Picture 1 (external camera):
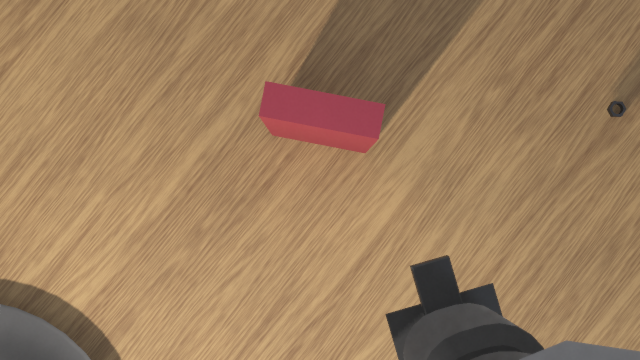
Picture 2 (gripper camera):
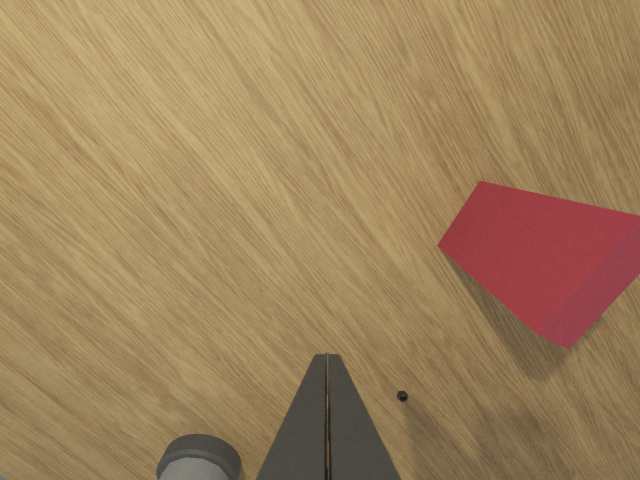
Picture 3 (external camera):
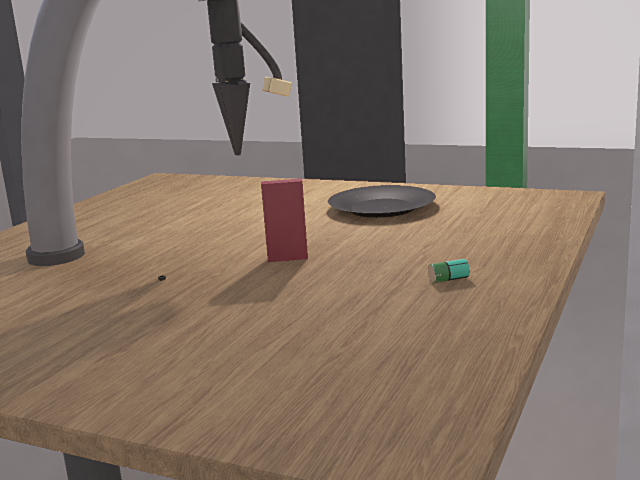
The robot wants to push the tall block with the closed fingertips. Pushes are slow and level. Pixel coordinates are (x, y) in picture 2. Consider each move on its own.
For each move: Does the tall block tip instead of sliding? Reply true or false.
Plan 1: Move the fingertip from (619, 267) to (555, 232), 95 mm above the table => true
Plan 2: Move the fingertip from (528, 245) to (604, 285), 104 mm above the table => true
